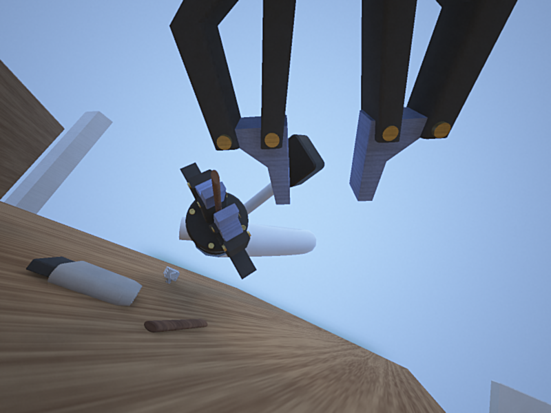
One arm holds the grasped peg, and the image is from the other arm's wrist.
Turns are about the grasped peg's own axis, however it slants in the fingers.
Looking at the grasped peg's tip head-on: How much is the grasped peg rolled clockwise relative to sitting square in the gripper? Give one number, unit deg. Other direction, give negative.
17
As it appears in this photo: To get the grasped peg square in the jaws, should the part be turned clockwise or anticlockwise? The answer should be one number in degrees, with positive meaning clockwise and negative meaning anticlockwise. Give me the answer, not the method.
-17
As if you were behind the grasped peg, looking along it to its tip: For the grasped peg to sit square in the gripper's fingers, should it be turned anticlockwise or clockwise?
Clockwise
